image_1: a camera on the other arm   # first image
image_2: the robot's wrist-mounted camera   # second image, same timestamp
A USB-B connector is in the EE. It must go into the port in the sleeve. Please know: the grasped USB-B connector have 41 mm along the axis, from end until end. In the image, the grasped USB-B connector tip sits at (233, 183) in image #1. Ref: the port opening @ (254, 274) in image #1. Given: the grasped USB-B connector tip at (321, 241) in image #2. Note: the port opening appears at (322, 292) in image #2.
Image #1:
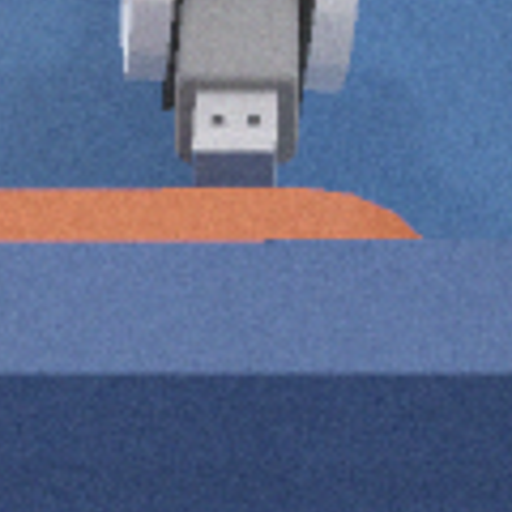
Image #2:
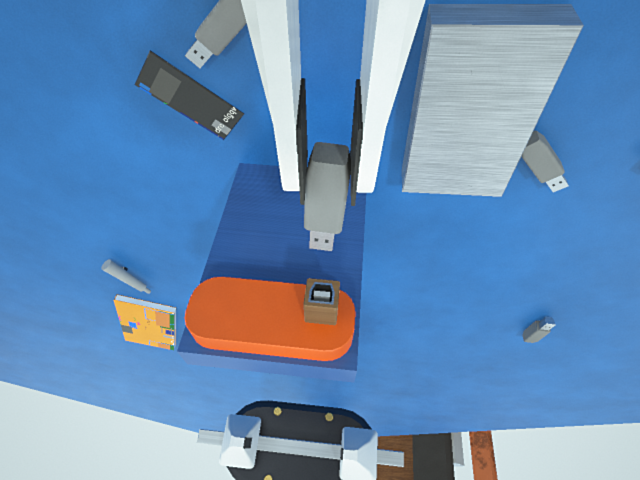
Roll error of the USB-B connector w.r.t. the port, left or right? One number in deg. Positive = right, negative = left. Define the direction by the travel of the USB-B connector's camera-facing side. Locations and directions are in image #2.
-1
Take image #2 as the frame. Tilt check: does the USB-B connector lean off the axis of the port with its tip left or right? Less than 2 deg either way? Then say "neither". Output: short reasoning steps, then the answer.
Tip at (321, 241)
30 mm back along its center line: (327, 182)
If it were straight, that would be at (322, 181)
The difference has a component of 5.3 px right
At about 3.41 px/mm, that's 5.3 / 3.41 = 1.6 mm
Its rear end leans asin(1.6 / 30) = 3° that way, so its tip points left
Final answer: Left
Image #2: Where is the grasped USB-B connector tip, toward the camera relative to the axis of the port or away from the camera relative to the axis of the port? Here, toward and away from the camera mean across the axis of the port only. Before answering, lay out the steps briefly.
Image #2: tip at (321, 241), port at (322, 292)
Image #1: tip at (233, 183), port at (254, 274)
Let g be the gap along the axis, d the offset away from image #2's camera, and s the offset to the right in image #2
s ≈ -0.1 mm
In image #2 it looks 18.0 mm out along the axis: 0.48 g + 0.88 d = 18.0
In image #1 it looks 8.9 mm out along the axis: 0.55 g - 0.82 d - 0.16 s = 8.9
Solving: g = 25.7 mm, d = 6.4 mm
Final answer: Away
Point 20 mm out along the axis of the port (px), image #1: (246, 155)
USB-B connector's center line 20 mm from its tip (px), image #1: (237, 83)
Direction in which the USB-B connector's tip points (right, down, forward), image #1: [-0.09, 0.60, -0.80]
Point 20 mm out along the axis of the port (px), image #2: (322, 265)
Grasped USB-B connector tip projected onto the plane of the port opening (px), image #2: (321, 278)
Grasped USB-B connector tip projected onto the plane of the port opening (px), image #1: (243, 335)
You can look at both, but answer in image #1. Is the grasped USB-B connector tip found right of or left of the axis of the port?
Left
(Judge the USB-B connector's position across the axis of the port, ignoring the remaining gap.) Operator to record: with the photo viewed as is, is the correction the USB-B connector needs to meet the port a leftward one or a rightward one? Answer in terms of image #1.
Rightward
